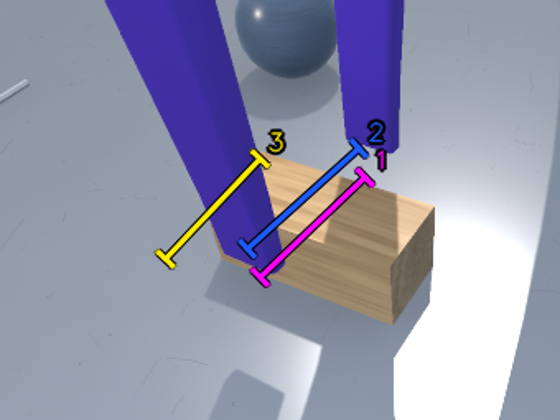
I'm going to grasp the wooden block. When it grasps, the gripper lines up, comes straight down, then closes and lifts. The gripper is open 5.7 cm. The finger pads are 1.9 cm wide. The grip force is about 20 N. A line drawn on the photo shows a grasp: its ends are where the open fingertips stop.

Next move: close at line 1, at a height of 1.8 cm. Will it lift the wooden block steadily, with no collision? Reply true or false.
true
